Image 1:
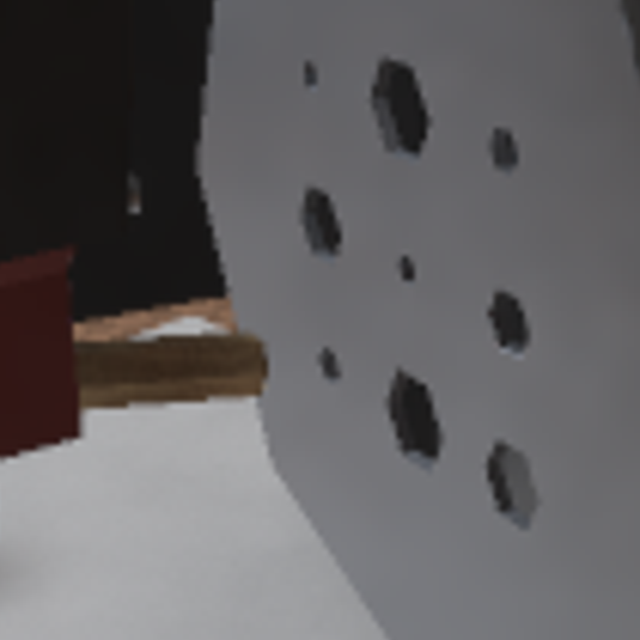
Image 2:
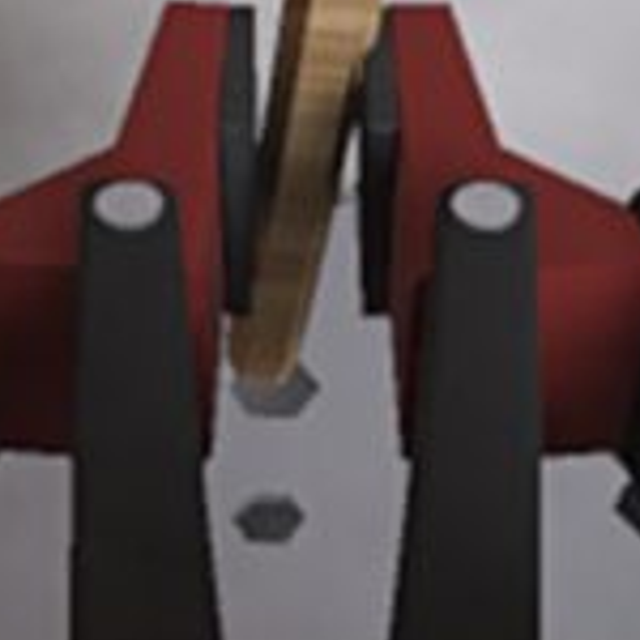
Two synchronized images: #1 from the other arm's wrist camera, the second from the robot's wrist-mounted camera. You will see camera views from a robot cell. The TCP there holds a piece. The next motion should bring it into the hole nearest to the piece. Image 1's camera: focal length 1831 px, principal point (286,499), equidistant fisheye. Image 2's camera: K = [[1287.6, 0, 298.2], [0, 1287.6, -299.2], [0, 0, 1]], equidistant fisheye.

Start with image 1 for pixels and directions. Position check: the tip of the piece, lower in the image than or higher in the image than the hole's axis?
Higher
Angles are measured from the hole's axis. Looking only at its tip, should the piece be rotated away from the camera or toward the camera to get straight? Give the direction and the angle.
Away from the camera, 4°
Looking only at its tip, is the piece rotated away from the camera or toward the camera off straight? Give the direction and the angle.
Toward the camera, 4°
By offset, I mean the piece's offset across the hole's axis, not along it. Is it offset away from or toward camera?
Toward
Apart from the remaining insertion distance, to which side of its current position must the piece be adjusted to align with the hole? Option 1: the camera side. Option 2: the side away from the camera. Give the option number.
2
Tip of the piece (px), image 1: (259,363)
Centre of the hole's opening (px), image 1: (508,323)
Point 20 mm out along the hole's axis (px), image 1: (378,358)
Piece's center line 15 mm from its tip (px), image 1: (141,371)
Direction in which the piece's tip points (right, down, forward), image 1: [0.94, -0.09, 0.33]
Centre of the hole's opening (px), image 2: (267,517)
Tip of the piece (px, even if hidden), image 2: (260,361)
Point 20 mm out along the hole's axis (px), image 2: (265,427)
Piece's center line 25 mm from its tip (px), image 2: (288,223)
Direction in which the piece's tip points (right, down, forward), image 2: [-0.13, 0.88, 0.45]
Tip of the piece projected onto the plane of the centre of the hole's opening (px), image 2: (266,539)
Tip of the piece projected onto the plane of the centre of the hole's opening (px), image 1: (508,298)
